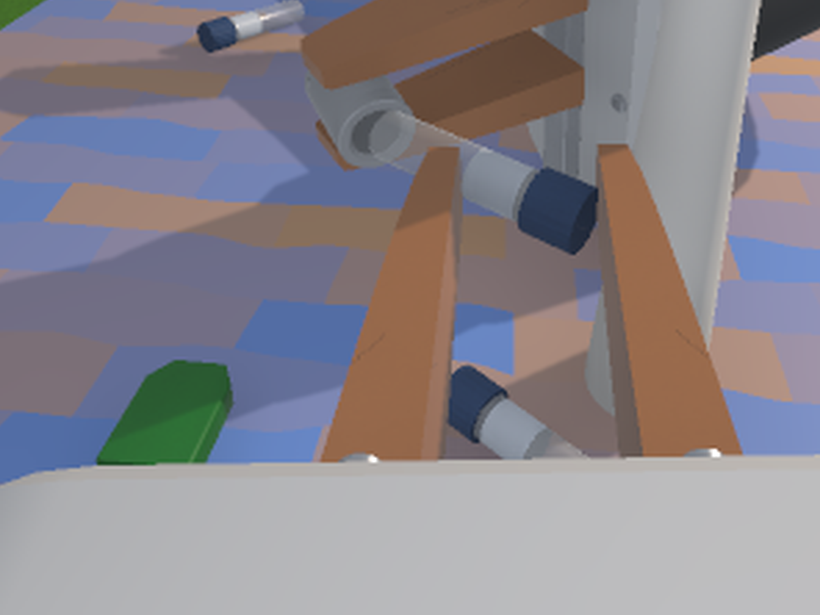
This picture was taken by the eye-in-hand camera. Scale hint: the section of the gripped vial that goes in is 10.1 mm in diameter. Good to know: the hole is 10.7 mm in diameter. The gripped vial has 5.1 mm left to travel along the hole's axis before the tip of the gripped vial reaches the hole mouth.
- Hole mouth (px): x=378, y=135
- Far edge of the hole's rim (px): x=388, y=151
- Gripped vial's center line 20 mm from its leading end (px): x=467, y=169
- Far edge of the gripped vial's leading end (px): x=390, y=146
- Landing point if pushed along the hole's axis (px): x=375, y=119
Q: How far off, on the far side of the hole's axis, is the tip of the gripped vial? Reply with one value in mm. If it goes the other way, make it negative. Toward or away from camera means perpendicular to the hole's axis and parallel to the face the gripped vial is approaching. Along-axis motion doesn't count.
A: -4.2
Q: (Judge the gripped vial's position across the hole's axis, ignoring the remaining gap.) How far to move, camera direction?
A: 4.2 mm away from the camera.
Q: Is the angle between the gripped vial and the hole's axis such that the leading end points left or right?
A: Left
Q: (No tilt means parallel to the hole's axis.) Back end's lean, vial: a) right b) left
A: a
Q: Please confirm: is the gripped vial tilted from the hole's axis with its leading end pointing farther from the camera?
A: No
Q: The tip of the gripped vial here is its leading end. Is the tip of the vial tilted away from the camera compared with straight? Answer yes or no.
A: no
